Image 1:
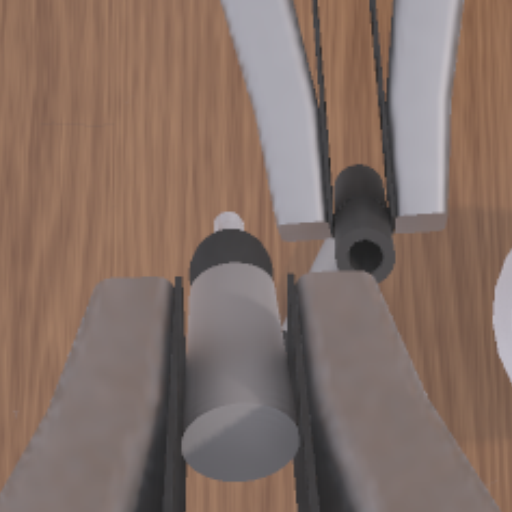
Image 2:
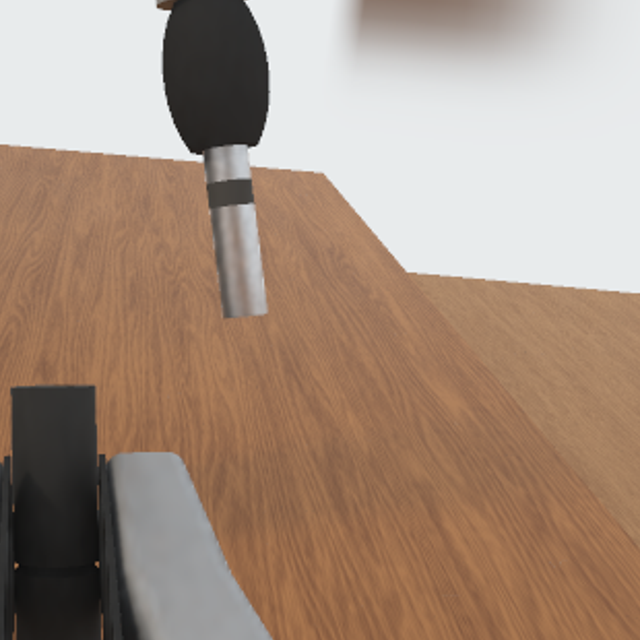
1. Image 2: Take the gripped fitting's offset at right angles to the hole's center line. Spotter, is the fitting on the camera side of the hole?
Yes

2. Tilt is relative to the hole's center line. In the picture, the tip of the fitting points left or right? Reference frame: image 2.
right

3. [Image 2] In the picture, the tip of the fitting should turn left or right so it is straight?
left

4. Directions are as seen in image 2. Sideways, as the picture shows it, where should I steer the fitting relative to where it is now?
Further left

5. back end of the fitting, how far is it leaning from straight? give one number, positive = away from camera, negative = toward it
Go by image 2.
-2°

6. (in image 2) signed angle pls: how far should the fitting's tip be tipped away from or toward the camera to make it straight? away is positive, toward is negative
-2°
